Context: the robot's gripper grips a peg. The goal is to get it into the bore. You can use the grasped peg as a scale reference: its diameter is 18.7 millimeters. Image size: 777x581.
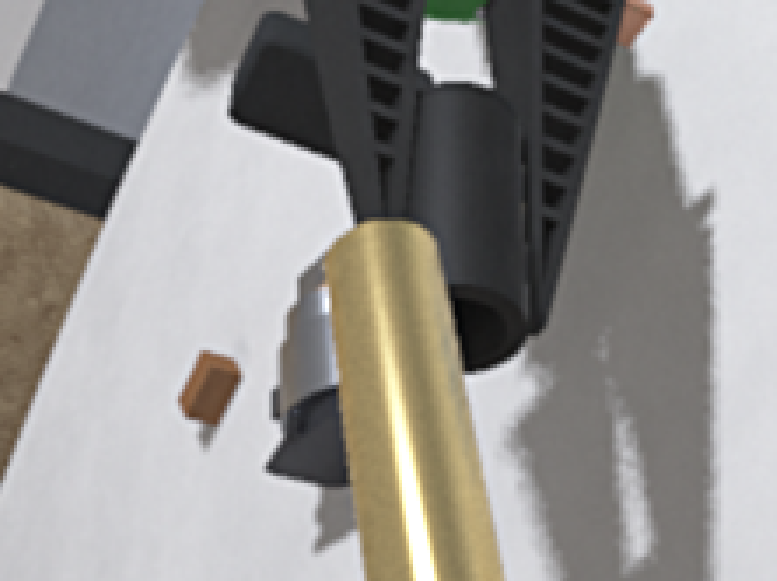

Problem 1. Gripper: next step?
Tilt the peg's rear end 10 deg to the left, pivoting on its leading end. Shift the peg 13 mm to the right and 26 mm further from the camera. Then slide it straight in.
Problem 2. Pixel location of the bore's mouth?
(455, 331)
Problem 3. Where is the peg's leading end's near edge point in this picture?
(380, 219)
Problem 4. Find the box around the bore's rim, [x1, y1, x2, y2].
[403, 297, 507, 362]
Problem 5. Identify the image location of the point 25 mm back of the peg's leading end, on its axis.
(400, 376)
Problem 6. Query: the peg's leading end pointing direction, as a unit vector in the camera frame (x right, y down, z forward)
[-0.16, -0.74, 0.65]
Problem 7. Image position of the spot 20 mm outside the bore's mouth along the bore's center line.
(454, 421)
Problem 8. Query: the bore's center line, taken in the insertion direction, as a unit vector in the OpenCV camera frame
[0.01, -0.74, 0.67]
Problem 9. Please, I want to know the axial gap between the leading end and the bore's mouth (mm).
5 mm
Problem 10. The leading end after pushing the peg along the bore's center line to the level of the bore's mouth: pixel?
(382, 229)
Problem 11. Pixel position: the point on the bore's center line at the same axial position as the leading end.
(455, 354)
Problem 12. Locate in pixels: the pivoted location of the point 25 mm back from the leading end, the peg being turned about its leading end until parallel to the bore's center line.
(372, 376)
